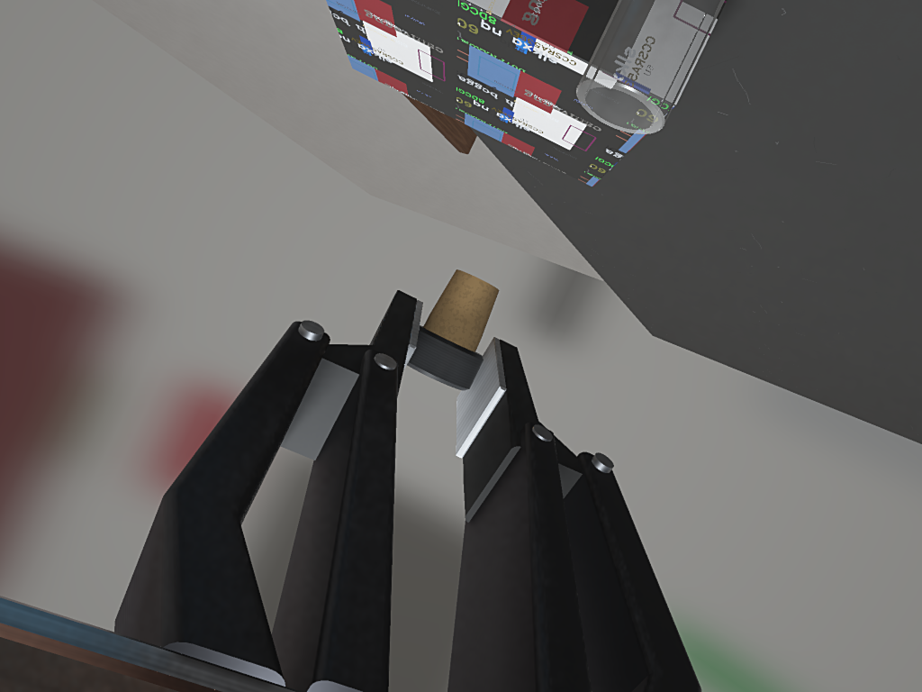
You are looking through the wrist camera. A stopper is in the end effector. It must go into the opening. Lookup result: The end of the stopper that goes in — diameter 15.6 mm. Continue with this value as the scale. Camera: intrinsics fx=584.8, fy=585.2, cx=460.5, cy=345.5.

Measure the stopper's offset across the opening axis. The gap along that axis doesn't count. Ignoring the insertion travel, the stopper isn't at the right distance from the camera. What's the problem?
It's too far from the camera.
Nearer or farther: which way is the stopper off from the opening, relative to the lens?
Farther
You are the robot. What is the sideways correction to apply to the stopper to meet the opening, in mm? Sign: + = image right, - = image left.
+12.7 mm
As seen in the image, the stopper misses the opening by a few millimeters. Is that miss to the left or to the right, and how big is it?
To the left, 12.7 mm
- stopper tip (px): (477, 280)
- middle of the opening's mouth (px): (618, 109)
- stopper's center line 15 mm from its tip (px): (453, 329)
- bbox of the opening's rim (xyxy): [584, 87, 654, 129]
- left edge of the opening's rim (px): (585, 93)
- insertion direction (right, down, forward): [0.43, -0.90, -0.03]
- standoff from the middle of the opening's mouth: 42.9 mm
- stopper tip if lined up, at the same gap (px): (531, 291)
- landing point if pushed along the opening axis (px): (546, 136)
